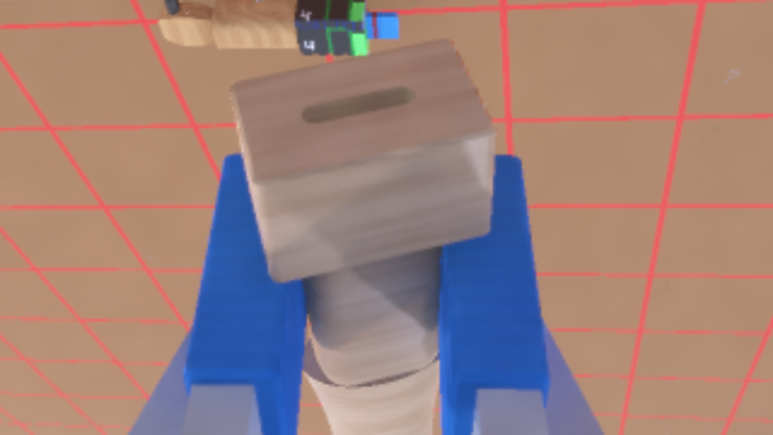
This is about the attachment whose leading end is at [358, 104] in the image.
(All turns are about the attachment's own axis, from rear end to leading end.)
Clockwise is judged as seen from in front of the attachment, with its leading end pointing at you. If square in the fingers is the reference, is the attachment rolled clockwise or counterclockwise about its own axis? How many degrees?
16 deg counterclockwise
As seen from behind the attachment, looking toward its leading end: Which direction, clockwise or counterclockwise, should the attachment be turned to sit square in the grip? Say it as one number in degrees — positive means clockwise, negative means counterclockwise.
-16
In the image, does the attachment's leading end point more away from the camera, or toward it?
toward
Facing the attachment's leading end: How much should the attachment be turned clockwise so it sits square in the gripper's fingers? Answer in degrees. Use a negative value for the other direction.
16
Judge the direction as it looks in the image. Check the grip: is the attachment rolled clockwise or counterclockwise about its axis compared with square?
counterclockwise
